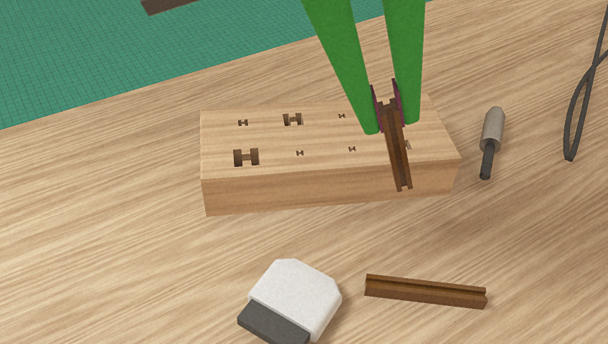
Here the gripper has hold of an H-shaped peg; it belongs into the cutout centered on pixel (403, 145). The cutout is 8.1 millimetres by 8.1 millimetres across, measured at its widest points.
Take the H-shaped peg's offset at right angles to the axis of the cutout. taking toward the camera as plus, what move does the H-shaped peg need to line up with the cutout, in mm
-36.3 mm

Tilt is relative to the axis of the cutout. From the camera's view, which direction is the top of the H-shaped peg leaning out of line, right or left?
Left

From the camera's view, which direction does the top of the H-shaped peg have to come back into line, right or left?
Right

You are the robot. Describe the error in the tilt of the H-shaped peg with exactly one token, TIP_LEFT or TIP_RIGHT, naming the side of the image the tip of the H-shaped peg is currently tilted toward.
TIP_RIGHT

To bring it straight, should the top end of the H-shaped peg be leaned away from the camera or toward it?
Lean it 13 degrees away from the camera.

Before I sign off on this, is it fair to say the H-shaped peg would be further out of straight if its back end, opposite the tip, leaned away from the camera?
No

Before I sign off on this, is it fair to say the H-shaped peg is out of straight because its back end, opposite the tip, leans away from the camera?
No
